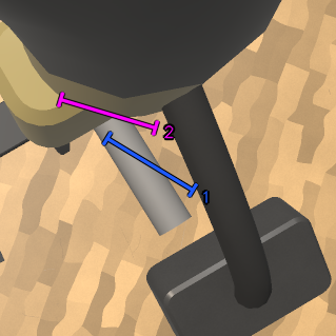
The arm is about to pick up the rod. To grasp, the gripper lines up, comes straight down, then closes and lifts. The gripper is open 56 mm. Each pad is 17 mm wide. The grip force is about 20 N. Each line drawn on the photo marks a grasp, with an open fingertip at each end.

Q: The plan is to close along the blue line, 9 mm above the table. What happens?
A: A finger hits the rod on the way in.
